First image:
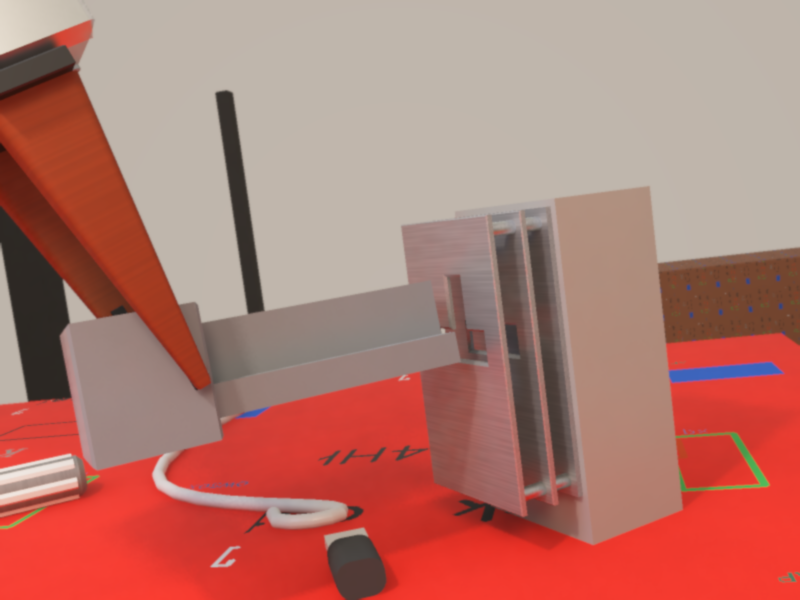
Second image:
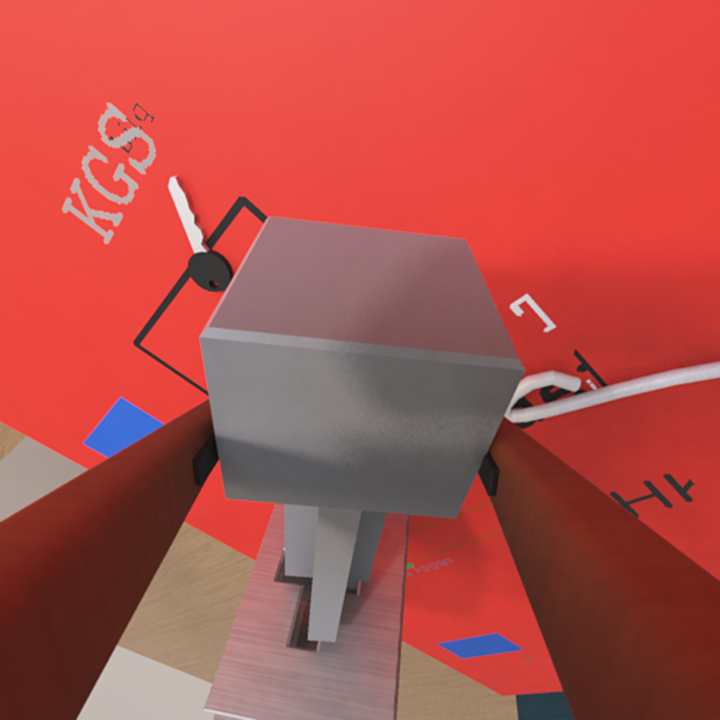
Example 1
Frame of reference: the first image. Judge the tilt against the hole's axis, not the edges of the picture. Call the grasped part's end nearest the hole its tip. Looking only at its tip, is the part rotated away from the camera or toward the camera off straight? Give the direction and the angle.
Toward the camera, 5°
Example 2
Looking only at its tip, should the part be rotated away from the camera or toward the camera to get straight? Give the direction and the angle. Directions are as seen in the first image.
Away from the camera, 5°
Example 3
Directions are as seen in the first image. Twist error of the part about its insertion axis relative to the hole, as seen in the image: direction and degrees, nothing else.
counterclockwise 7°
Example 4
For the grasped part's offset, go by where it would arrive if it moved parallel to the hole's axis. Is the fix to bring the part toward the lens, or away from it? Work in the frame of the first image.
Toward the lens, 5 mm.
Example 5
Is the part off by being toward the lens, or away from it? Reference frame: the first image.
Away from the lens, 5 mm.
